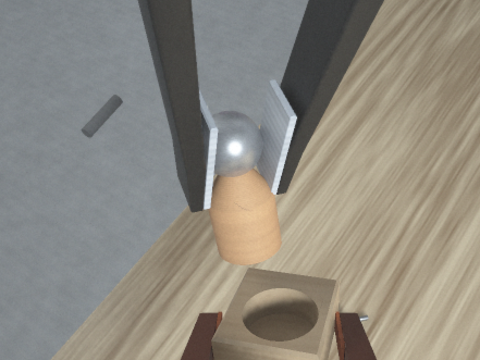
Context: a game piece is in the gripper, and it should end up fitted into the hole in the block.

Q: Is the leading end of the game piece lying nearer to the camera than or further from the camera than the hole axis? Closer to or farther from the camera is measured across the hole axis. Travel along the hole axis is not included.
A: Further

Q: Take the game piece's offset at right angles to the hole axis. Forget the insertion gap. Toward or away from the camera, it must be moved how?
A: Toward the camera

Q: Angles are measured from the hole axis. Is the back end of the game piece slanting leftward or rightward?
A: It slants leftward.

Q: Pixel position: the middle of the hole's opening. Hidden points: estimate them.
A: [280, 313]

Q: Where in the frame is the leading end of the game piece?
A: [250, 246]

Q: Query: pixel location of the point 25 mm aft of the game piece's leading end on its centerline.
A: [238, 188]

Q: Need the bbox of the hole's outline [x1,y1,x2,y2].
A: [241, 288, 318, 341]

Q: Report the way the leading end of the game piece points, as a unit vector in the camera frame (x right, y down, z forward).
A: [0.13, 0.81, 0.57]

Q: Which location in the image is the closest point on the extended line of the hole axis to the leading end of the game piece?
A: [279, 284]

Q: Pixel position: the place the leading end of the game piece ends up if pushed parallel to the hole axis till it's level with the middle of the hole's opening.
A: [252, 273]
